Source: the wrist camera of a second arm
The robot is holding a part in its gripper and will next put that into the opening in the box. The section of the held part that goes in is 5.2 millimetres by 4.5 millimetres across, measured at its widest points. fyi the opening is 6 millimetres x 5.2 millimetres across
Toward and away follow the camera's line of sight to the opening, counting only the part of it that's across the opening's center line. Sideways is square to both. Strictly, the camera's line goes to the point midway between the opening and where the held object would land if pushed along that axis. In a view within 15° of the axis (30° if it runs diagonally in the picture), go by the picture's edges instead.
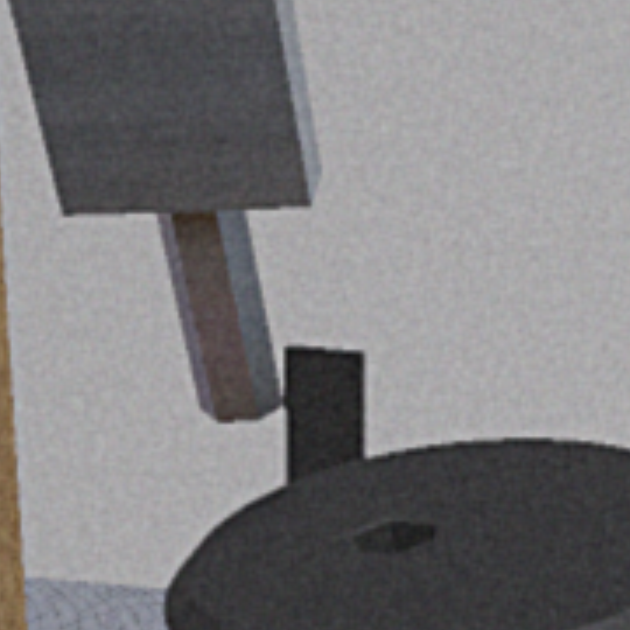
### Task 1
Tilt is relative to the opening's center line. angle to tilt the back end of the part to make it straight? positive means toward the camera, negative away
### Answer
-3.5°
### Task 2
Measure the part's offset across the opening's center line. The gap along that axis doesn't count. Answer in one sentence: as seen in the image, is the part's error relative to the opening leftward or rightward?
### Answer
Its error is leftward.
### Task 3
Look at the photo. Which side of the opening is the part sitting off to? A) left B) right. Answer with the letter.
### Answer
A
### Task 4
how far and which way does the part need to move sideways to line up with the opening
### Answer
7.7 mm right
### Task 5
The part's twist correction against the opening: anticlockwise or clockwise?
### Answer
The twist correction is clockwise.
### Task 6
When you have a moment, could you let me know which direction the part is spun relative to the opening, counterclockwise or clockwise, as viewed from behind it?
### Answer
Counterclockwise
